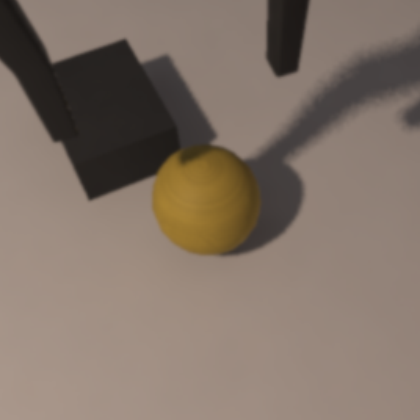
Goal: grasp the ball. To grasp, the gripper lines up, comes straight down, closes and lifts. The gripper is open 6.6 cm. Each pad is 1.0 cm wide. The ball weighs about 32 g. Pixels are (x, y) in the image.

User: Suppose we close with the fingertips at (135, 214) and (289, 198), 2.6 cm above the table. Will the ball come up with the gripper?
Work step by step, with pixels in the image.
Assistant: Way in: clear.
The fingers overlap it by 2.1 cm from their tips.
Width at the pads: 4.5 cm
Once gripped, the pads press on it about 10° from head-on.
Weight: about 32 g
Center of mass: (206, 200), 0.5 cm horizontally from the middle of where it's gripped
The pads can hold that.
Answer: Yes
